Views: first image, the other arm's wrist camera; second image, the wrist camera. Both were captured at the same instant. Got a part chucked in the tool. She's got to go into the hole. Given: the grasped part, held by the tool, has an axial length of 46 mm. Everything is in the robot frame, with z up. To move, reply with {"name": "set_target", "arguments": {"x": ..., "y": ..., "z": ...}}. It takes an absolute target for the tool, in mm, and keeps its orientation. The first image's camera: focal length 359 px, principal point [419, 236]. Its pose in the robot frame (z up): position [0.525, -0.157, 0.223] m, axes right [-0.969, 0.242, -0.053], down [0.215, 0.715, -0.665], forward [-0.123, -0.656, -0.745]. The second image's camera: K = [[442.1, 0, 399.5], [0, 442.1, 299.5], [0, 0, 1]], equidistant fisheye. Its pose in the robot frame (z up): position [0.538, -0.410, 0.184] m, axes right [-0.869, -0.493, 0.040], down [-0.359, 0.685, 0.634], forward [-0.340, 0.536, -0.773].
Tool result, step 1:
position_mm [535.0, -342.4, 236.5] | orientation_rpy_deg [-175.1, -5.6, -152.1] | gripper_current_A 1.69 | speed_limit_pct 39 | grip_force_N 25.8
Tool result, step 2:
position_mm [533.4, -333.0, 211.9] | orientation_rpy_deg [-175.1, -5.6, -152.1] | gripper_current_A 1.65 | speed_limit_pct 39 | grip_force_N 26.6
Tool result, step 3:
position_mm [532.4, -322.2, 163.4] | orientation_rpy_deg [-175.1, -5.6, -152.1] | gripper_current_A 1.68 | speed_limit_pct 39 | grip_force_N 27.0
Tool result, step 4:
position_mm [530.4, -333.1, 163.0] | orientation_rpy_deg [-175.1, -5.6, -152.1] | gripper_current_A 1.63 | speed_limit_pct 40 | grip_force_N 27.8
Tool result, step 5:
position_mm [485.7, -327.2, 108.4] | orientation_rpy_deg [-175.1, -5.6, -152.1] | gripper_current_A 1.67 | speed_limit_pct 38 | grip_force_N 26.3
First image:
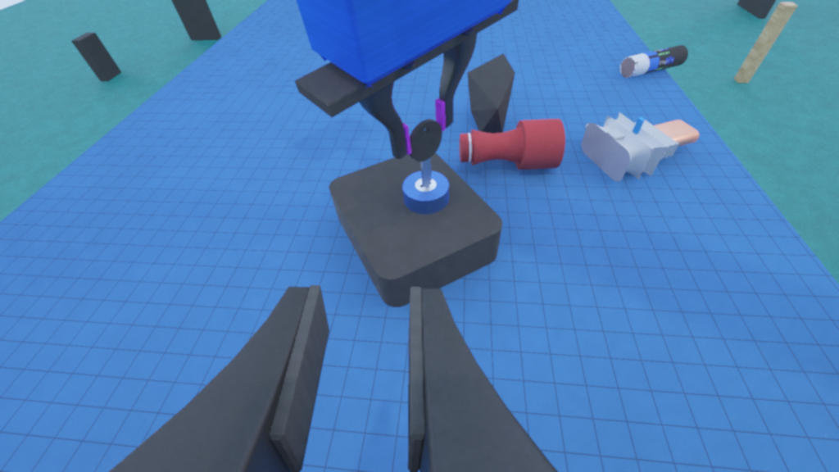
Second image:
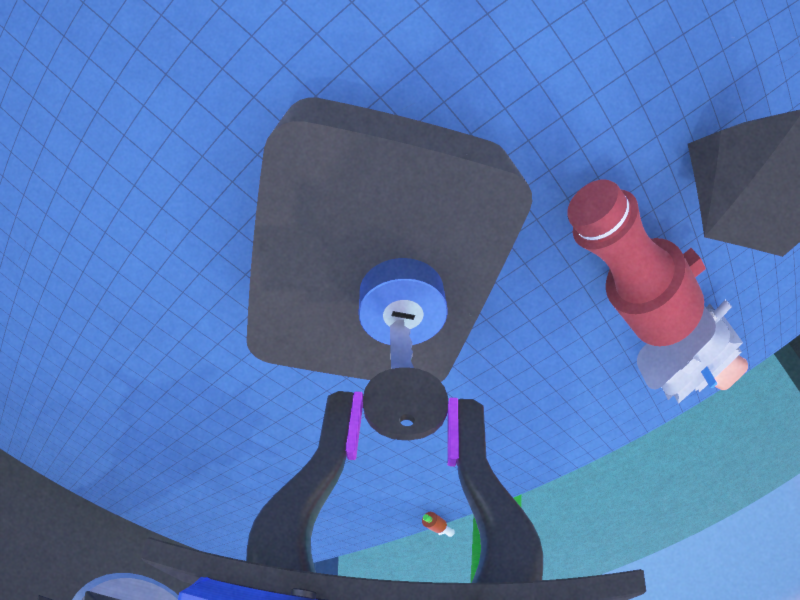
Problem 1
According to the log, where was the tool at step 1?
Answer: [535.0, -342.4, 236.5]

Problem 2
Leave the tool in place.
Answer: {"name": "set_target", "arguments": {"x": 485.7, "y": -327.2, "z": 108.4}}

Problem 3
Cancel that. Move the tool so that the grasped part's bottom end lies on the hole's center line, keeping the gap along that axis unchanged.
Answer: {"name": "set_target", "arguments": {"x": 486.2, "y": -329.9, "z": 108.4}}
